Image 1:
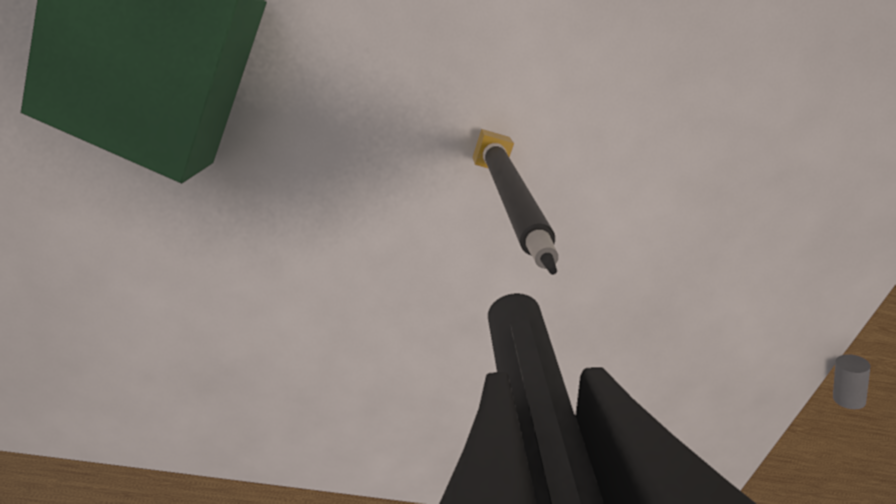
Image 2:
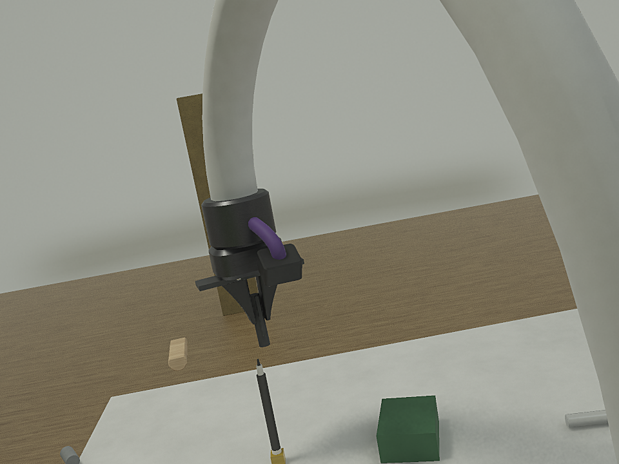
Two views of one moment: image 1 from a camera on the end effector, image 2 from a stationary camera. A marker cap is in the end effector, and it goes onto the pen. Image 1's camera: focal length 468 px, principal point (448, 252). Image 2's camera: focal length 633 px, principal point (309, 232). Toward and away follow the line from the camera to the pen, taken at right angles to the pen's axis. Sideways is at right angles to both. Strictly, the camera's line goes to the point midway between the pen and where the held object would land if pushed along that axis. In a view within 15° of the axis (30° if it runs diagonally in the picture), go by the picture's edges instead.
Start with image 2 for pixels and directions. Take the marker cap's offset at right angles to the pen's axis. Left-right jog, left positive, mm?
10.4 mm
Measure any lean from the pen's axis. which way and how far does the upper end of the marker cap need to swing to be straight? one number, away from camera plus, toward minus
-6°
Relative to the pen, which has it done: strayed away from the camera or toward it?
away
